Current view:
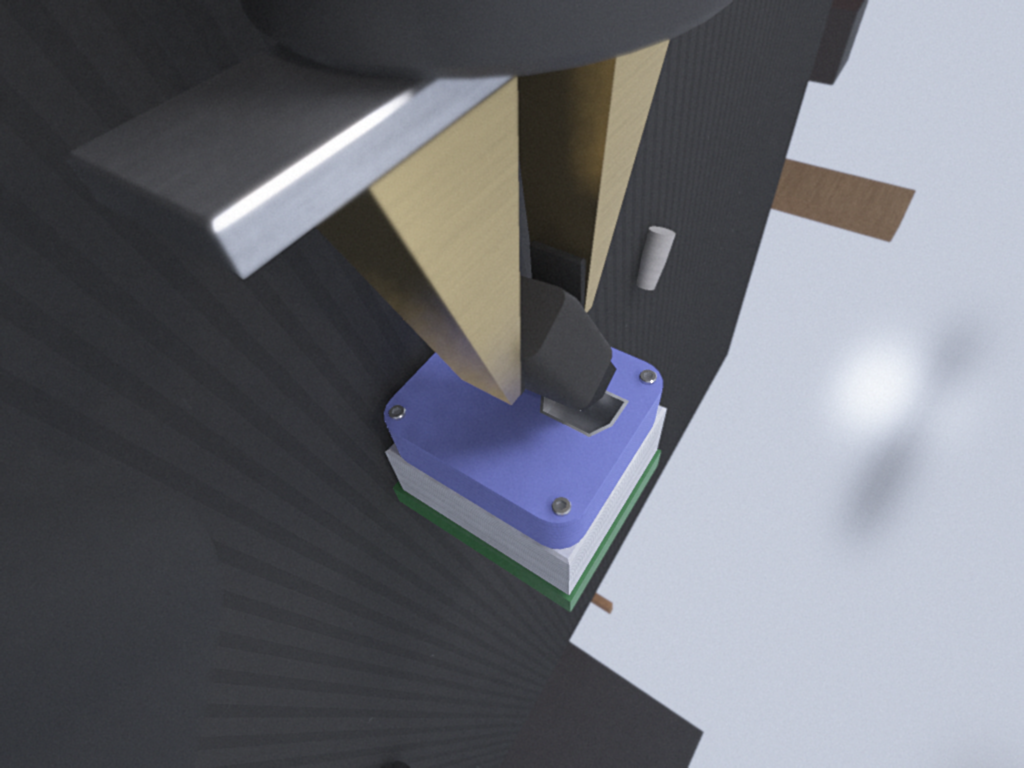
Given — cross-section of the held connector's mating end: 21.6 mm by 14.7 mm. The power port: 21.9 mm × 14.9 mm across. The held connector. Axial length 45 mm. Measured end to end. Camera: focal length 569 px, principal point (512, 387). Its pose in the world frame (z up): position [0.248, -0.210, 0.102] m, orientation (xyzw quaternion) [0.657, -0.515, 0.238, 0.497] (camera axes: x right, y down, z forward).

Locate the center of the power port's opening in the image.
(578, 404)
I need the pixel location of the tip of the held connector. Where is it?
(572, 379)
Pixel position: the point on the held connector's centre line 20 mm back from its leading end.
(547, 353)
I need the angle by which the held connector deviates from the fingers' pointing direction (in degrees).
26
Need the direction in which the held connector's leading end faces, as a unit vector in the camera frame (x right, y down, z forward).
[0.42, 0.33, 0.85]
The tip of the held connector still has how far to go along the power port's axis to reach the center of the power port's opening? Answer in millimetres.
7.2 mm
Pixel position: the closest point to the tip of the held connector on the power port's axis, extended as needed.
(579, 389)
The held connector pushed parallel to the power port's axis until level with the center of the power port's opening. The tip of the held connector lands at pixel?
(572, 394)
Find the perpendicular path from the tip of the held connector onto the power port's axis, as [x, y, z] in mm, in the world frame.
[-1.4, 1.4, 3.3]
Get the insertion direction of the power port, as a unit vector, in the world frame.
[-0.69, -0.73, 0.00]
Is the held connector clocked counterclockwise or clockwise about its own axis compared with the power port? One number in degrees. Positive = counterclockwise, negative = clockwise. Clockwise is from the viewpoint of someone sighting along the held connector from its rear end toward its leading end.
0
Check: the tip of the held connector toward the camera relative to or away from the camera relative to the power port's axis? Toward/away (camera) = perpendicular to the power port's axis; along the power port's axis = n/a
Away
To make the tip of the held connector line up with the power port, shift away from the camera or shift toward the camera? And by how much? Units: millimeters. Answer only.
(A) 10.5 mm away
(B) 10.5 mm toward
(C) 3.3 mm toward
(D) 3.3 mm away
C
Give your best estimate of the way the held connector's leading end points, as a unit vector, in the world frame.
[-0.32, -0.94, 0.15]
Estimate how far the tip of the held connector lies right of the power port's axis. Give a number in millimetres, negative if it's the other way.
-1.9
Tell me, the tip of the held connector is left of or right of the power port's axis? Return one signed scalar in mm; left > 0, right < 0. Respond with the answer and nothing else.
+1.9
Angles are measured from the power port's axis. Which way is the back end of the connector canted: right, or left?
It's canted left.
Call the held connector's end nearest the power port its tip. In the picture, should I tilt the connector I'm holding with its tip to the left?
Yes
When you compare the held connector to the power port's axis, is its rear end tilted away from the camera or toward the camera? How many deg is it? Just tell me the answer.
18 degrees toward
